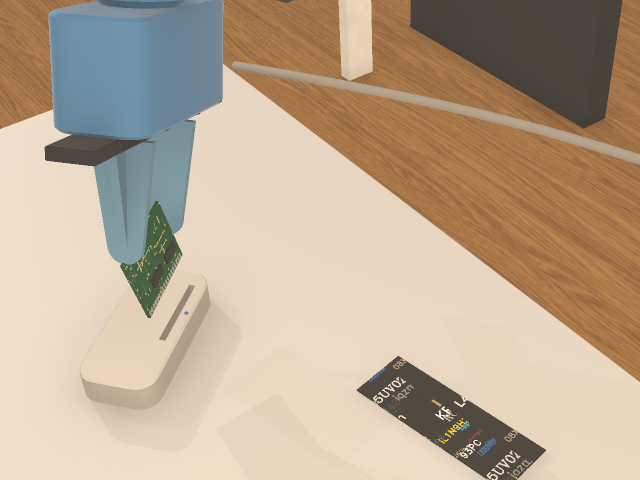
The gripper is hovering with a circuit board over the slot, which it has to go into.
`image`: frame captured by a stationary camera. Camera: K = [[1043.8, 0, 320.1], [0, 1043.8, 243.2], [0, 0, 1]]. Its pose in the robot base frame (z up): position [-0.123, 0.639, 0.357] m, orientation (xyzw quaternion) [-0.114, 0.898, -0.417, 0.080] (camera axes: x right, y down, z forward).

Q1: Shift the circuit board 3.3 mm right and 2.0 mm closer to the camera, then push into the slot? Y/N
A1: No. Swing the circuit board's tail end 10 degrees right and 10 degrees farther from the camera, pivoting on its bottom. Turn it 5 degrees counterclockwise, as seen from its tail end. Then make that move, and guide it straight in.
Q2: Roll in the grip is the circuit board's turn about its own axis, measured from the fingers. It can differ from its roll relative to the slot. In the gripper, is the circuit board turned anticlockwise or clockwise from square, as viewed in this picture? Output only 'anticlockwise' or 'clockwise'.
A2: clockwise
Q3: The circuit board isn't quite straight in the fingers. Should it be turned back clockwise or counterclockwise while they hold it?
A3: It should be turned back counterclockwise, 6 degrees.
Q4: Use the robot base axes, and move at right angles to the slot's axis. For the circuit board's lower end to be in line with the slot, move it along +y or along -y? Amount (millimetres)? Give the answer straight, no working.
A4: +y, 0.1 mm
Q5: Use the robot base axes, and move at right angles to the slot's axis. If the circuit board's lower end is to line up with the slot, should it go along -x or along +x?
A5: -x
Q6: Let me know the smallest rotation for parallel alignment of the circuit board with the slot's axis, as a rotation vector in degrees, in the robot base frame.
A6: [14, -3, 0]
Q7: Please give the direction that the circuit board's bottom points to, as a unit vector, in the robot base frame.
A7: [-0.06, -0.24, -0.97]
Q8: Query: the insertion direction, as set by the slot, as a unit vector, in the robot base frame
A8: [0.00, 0.00, -1.00]
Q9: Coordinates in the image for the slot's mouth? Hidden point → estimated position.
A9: (177, 311)
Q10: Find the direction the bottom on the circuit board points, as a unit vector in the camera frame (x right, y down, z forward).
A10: [0.17, 0.60, 0.78]
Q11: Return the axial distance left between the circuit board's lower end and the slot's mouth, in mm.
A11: 16.1 mm
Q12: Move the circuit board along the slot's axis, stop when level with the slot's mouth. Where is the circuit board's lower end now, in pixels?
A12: (170, 310)
